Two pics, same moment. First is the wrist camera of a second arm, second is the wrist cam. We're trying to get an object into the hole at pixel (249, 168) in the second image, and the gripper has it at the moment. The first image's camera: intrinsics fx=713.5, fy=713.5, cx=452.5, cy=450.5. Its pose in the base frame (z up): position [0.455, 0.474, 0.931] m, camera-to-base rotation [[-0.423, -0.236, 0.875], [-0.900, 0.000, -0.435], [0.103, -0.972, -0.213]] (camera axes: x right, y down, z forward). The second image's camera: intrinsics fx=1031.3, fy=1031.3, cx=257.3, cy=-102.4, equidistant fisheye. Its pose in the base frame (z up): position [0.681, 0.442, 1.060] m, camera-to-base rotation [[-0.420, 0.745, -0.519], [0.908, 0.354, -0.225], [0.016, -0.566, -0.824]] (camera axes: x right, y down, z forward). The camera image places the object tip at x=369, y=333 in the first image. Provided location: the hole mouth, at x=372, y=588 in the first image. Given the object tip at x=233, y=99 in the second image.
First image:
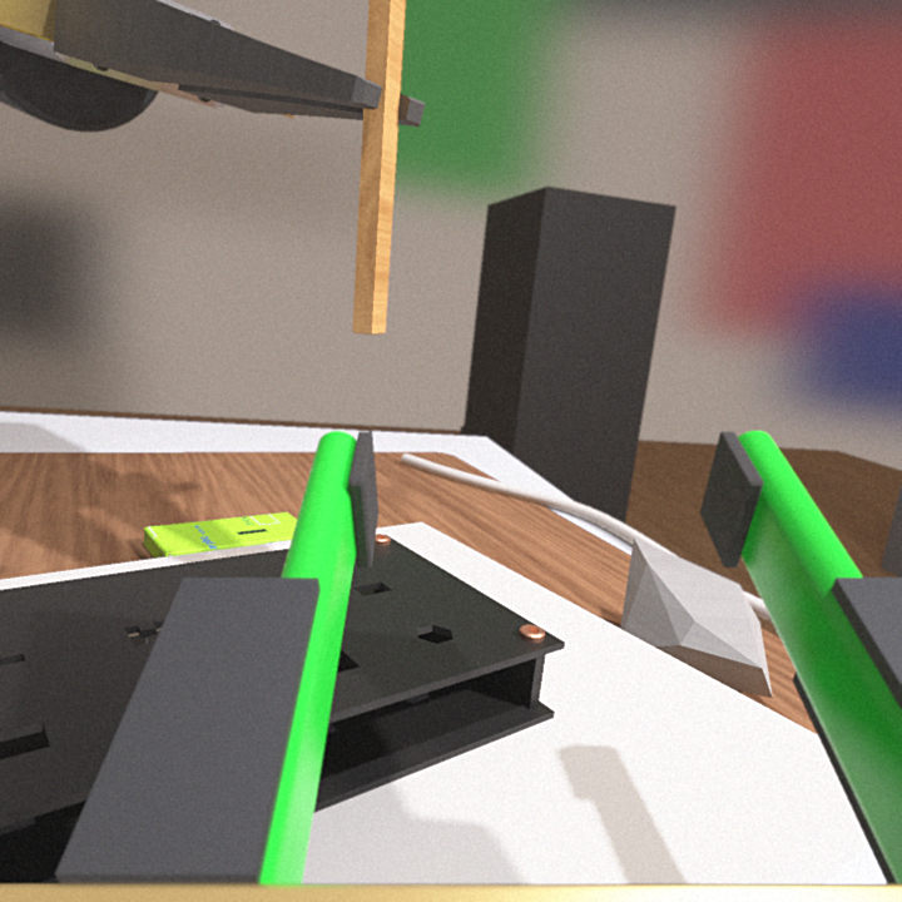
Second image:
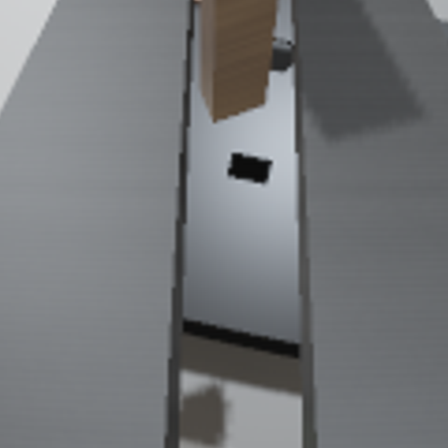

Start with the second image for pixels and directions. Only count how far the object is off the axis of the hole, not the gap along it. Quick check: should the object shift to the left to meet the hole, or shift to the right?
It should shift to the right.
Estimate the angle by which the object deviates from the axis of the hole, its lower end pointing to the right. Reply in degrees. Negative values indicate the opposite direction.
-1
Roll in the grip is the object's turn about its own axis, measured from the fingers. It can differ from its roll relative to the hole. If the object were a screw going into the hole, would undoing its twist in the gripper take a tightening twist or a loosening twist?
It would take a tightening twist of 22 degrees.
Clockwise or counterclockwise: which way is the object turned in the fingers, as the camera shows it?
counterclockwise
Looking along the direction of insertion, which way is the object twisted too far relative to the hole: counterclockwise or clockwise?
counterclockwise
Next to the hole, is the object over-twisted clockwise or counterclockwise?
counterclockwise
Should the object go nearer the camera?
No
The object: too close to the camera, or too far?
Too close
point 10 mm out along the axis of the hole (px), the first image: x=376, y=552
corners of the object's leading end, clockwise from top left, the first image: x=352, y=332, x=366, y=331, x=385, y=333, x=371, y=335
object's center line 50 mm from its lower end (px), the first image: x=381, y=117
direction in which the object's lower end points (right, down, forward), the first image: [-0.08, 0.97, 0.23]
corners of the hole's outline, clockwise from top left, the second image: x=232, y=151, x=272, y=160, x=267, y=185, x=226, y=176
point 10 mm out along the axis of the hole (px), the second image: x=250, y=151
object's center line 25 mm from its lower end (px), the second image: x=237, y=22
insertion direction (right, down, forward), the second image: [-0.02, 0.57, 0.82]
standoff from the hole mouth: 63.6 mm
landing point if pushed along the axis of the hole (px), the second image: x=234, y=222
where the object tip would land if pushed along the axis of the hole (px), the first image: x=350, y=571
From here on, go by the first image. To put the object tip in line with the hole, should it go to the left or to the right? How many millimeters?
right, 6.2 mm
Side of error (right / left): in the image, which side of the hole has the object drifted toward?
Left
